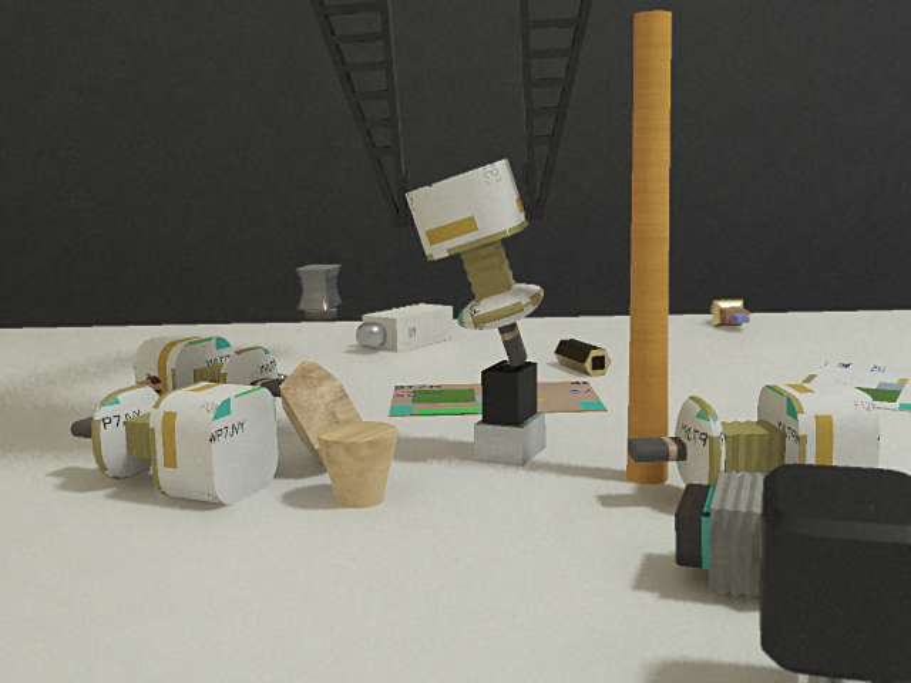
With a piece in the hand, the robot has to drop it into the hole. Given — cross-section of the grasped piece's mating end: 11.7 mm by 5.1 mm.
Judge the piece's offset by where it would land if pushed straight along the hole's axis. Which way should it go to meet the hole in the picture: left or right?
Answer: Left

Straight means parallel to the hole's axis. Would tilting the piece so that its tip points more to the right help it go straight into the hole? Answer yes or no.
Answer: no
